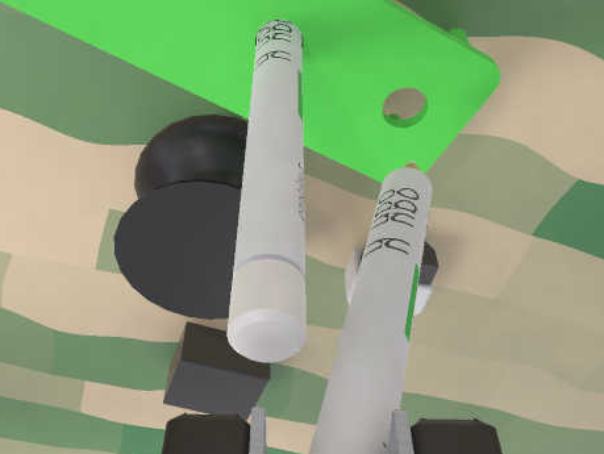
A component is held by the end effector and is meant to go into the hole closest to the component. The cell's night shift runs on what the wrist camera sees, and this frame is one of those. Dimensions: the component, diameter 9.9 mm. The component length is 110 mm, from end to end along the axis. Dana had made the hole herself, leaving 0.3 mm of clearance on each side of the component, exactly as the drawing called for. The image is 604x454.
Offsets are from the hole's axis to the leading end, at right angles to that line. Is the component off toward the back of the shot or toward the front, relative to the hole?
Toward the back

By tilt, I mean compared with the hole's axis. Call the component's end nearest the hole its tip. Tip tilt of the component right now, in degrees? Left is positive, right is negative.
-11°

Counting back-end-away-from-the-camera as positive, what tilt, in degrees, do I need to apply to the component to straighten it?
11 degrees

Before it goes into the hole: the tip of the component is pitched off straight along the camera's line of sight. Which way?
Away from the lens

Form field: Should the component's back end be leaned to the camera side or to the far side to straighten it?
The back end should be leaned 11° to the far side.

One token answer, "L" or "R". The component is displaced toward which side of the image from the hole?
L
